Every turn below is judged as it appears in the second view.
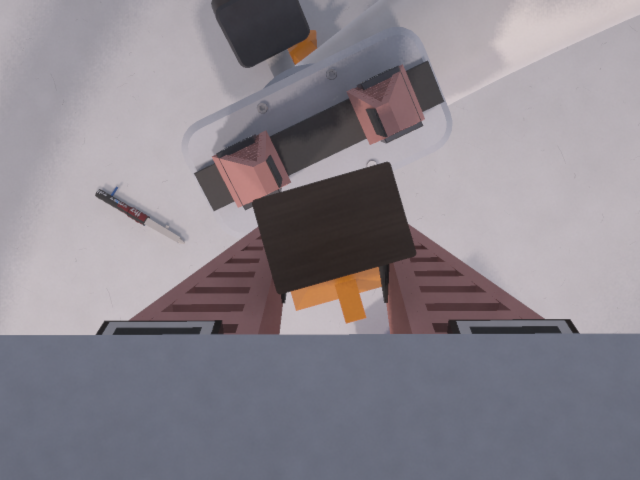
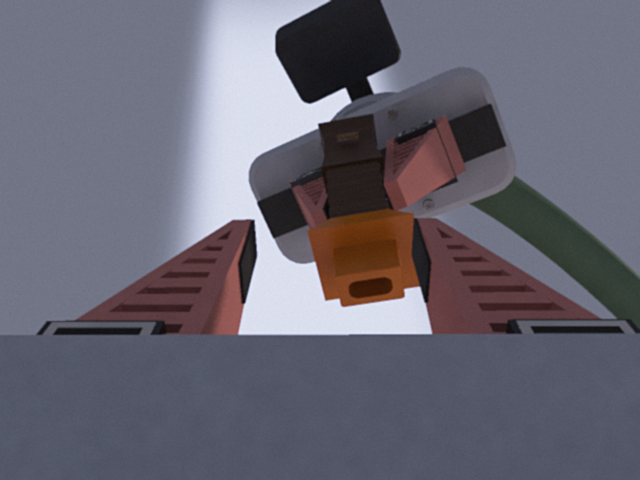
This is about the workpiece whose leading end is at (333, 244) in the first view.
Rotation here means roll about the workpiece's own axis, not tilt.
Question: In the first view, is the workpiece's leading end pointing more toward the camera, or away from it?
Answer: Away

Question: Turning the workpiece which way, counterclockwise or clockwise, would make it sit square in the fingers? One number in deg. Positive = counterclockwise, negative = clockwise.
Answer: 15.5
